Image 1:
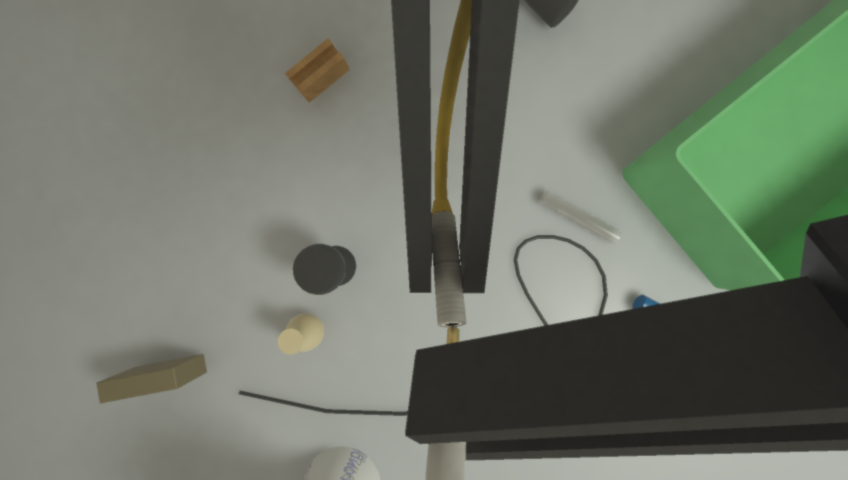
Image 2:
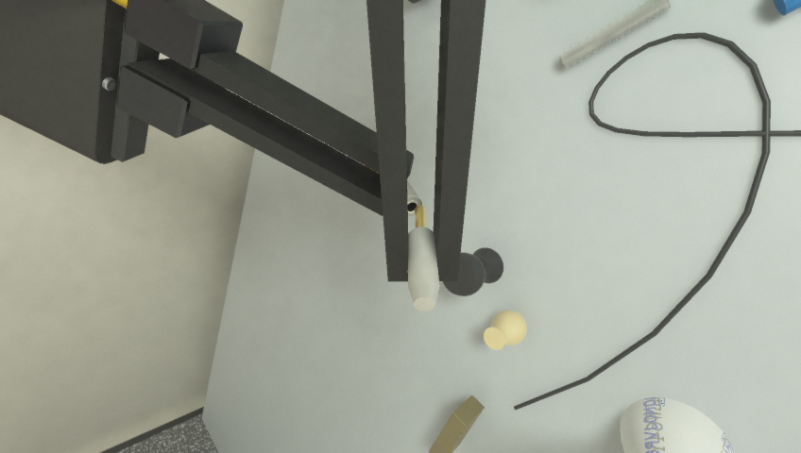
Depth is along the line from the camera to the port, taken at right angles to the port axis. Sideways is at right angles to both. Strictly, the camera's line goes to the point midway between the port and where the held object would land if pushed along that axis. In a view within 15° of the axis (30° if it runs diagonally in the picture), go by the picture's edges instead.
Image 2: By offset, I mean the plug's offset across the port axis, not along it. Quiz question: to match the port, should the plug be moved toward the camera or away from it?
Toward it
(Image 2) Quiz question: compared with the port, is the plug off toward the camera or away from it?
Away from it
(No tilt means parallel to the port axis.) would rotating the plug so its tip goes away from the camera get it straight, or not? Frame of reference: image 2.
no
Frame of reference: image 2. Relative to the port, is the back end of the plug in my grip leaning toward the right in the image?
No
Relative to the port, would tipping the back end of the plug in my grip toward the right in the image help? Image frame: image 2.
Yes
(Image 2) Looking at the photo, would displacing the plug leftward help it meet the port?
Yes
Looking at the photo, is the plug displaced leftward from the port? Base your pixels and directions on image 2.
No
